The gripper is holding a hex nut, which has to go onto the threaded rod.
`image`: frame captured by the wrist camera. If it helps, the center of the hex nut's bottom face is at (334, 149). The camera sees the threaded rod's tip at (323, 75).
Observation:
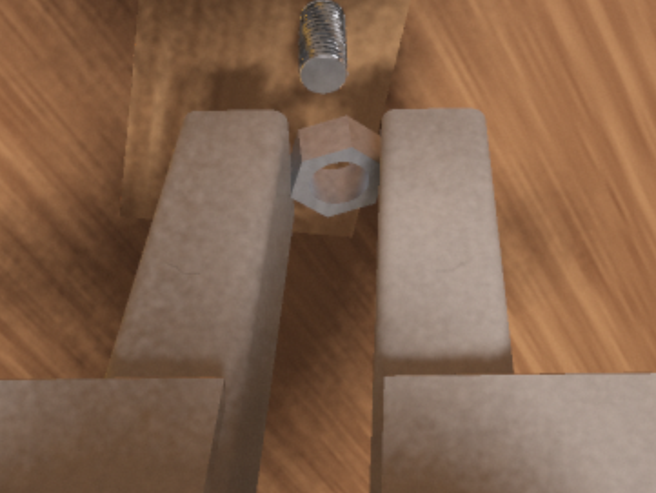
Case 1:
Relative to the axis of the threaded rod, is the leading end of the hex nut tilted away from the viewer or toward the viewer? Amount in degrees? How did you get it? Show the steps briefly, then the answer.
If it were straight, the hex nut would be seen about 41° from end-on
It's seen about 46° from end-on
Its tail end leans 46 - 41 = 5° away from the viewer, so its leading end points toward the viewer
=> toward, 5°
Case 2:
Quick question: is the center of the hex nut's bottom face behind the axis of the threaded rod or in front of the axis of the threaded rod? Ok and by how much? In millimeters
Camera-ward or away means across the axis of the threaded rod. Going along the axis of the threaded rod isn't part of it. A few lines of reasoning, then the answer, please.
Leading end at (334, 149), threaded rod at (323, 75)
Gap along the axis ≈ 10.8 mm
Pushed straight on, it lands at (332, 89)
Its miss has a component of 13.9 px away from the viewer
Scale that way ≈ 6.6 px/mm
Offset = 13.9 / 6.6 = 2.1 mm
=> behind, 2.1 mm
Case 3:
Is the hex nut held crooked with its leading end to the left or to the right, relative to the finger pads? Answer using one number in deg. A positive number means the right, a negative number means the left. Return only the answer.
-9
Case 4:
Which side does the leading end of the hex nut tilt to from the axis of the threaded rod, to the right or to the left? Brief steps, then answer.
Leading end at (334, 149)
10 mm back along its center line: (344, 218)
If it were straight, that would be at (336, 213)
The difference has a component of 8.2 px to the right
At about 9.56 px/mm, that's 8.2 / 9.56 = 0.9 mm
Its tail end leans asin(0.9 / 10) = 5° that way, so its leading end points to the left
=> left
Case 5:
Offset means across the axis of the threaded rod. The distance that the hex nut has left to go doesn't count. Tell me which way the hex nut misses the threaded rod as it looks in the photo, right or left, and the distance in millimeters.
Right, 1.1 millimeters
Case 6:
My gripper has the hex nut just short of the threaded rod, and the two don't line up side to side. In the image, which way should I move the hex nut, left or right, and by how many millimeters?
Left, 1.1 mm
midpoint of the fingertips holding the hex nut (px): (337, 166)
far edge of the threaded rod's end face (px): (323, 94)
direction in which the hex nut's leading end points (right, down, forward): [-0.16, -0.60, 0.78]
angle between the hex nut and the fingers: 13°
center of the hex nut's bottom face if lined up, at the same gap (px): (324, 135)
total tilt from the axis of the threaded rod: 7°
